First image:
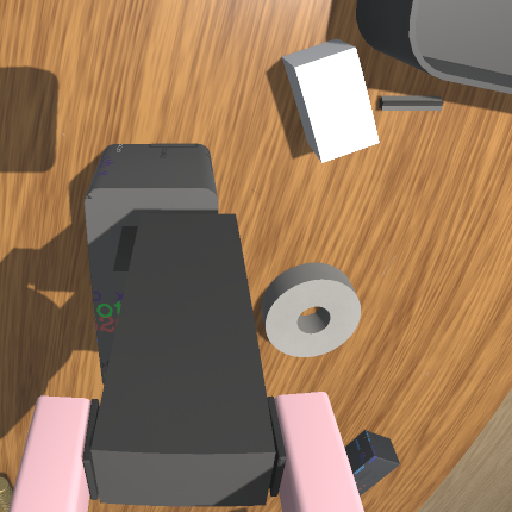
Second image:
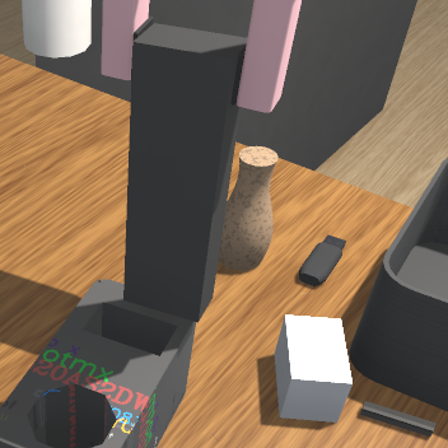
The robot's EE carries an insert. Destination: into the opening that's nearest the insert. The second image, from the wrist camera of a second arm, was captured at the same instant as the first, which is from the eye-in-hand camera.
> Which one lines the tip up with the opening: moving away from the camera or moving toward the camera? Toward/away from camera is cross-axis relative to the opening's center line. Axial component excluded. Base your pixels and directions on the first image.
Away

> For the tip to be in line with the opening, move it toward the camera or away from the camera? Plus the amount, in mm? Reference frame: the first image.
Away, 12.9 mm

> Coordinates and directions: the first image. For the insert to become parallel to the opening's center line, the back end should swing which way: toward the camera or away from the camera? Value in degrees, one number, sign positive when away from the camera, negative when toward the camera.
1.6

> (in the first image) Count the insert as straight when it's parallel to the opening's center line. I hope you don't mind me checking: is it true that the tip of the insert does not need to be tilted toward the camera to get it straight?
No
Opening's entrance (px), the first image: [157, 249]
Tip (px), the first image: [188, 236]
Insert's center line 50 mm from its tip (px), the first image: [186, 313]
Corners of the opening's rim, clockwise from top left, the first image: [109, 226], [204, 226], [203, 271], [113, 271]
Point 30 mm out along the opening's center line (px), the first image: [154, 291]
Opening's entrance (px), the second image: [130, 327]
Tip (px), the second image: [168, 299]
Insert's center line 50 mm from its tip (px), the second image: [177, 200]
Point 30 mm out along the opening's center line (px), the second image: [133, 275]
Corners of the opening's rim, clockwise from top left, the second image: [102, 301], [178, 326], [160, 356], [82, 329]
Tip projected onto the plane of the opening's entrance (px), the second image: [165, 319]
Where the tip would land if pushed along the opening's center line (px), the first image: [187, 222]

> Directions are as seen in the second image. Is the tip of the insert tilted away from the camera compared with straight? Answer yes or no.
no
